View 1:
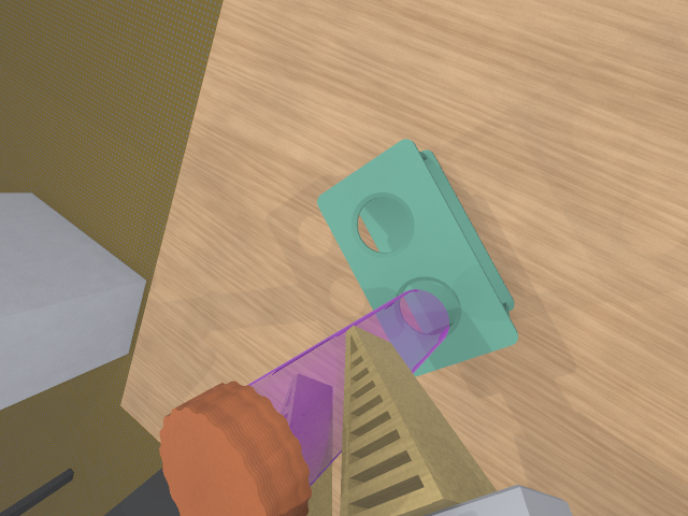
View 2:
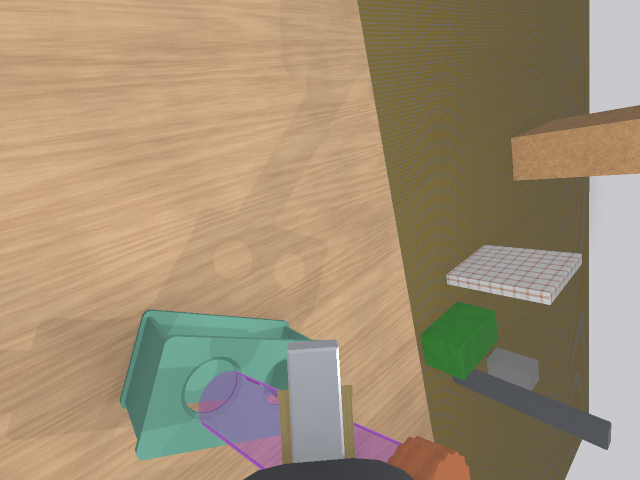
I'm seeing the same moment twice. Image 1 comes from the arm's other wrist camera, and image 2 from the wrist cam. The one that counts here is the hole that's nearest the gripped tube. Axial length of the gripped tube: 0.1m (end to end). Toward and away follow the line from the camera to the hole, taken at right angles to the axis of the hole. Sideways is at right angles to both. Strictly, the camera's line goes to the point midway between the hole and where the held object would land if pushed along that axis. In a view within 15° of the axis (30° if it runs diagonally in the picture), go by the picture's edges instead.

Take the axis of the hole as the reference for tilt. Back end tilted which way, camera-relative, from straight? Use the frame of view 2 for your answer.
Toward the camera.

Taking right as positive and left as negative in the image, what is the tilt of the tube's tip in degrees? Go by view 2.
-10°

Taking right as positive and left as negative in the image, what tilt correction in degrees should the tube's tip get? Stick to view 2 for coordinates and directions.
10°

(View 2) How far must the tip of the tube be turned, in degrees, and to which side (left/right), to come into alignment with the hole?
10 degrees, right
